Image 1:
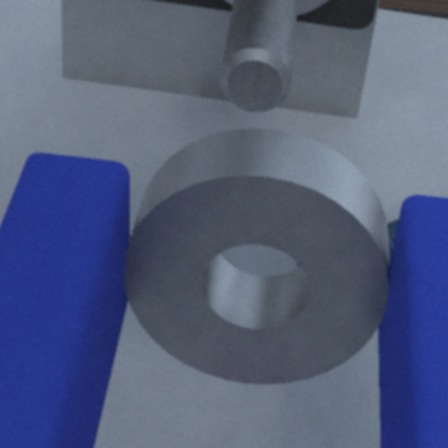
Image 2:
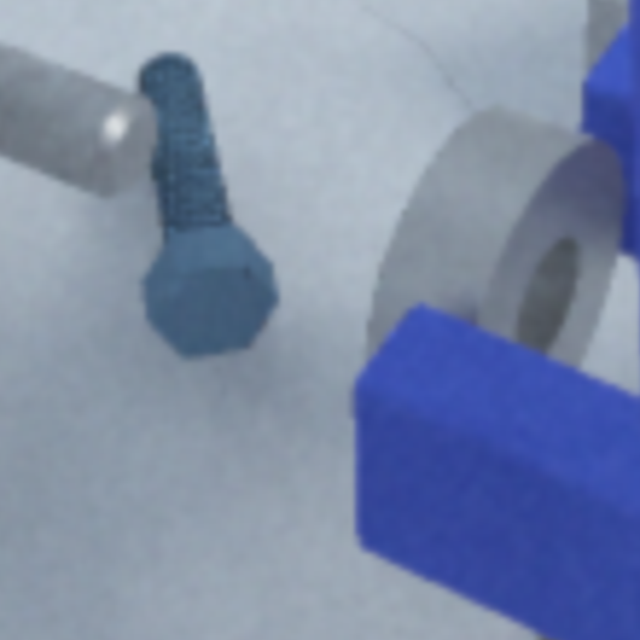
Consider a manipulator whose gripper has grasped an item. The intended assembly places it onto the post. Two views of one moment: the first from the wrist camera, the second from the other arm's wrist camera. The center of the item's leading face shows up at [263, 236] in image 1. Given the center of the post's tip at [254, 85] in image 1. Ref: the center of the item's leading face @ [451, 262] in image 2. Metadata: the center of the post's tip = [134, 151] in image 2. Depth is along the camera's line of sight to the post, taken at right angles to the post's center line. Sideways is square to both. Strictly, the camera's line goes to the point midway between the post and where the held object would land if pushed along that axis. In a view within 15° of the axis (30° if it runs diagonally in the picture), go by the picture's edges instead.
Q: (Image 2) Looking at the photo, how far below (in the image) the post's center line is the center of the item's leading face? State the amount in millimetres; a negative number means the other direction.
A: -1
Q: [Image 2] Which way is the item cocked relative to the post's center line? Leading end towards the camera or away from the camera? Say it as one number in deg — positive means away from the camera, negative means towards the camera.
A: 1
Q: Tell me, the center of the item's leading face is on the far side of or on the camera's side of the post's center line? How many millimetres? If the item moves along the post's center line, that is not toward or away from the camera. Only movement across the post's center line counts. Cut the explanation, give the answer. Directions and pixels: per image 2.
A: 4 mm to the far side
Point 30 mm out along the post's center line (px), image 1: [238, 205]
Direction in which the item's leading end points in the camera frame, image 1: [0.04, -0.64, 0.77]
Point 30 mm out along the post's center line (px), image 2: [403, 259]
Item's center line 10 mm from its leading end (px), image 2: [545, 301]
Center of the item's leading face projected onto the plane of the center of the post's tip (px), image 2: [155, 145]
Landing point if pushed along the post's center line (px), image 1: [277, 99]
